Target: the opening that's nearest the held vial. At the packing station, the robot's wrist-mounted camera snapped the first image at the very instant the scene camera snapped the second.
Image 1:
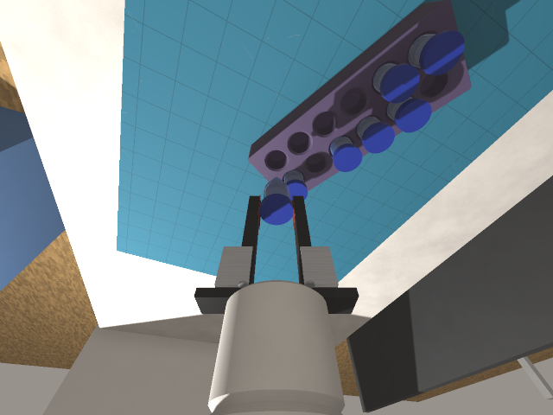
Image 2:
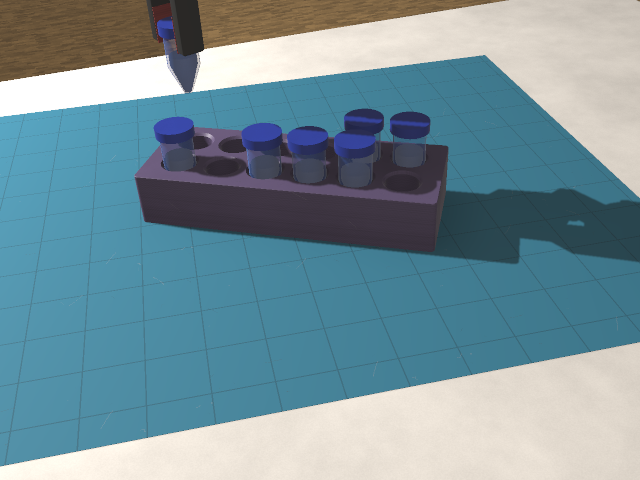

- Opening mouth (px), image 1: (276, 160)
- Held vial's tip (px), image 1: (276, 179)
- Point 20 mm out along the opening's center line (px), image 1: (276, 169)
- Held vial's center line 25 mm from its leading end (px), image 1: (276, 193)
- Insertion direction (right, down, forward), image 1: [0.00, -0.62, 0.78]
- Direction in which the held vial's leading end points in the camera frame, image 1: [0.00, -0.62, 0.78]
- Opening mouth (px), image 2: (196, 141)
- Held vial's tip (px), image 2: (188, 92)
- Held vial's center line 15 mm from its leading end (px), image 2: (185, 73)
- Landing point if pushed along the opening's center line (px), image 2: (196, 140)
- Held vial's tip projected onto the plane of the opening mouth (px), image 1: (276, 160)
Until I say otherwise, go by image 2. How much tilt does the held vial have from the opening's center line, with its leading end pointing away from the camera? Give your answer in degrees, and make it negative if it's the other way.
0.0
